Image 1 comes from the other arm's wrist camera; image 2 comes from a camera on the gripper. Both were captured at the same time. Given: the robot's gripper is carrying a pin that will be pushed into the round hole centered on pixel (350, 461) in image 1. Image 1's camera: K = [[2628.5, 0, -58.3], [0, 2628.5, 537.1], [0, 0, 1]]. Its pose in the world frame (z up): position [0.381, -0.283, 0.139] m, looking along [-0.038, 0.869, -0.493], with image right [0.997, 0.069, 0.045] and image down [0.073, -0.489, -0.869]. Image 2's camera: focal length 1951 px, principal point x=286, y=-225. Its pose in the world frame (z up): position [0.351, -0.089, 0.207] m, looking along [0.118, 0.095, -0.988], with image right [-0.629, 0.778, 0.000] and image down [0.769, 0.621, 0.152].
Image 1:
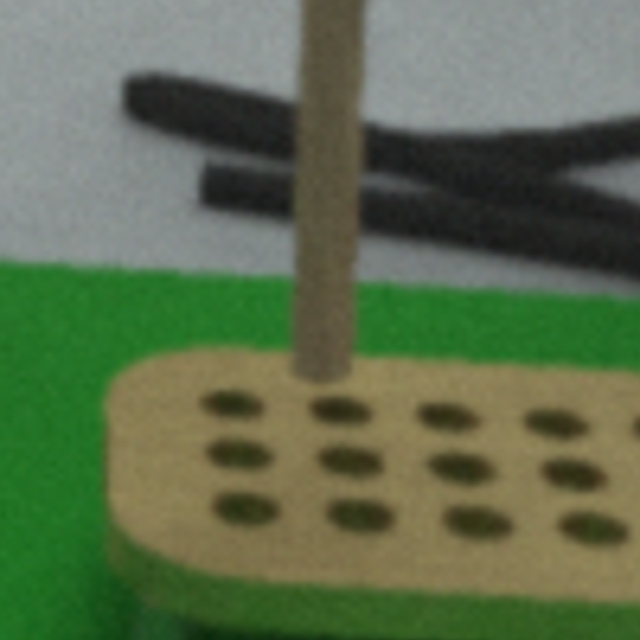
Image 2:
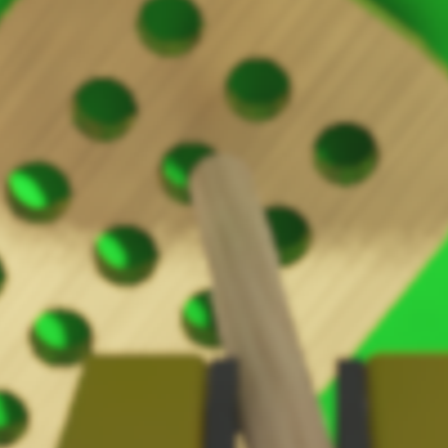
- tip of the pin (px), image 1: x=321, y=373
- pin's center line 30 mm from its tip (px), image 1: x=331, y=67
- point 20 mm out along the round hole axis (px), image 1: x=376, y=274
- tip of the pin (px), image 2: x=221, y=184
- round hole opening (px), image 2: x=191, y=173
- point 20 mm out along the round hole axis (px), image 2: x=180, y=252
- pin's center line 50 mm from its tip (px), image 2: x=284, y=434
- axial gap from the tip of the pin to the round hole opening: 9 mm
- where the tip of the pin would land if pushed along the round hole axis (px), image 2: x=224, y=152
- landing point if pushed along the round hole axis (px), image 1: x=311, y=453
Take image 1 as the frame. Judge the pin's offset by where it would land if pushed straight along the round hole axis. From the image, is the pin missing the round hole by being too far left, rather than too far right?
Yes
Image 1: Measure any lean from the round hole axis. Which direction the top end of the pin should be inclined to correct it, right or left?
It should be inclined to the right.
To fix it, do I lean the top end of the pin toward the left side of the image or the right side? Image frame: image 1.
Right side
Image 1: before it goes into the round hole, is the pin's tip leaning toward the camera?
yes
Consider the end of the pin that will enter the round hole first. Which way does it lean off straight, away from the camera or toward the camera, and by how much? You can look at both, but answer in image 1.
Toward the camera, 4.6°
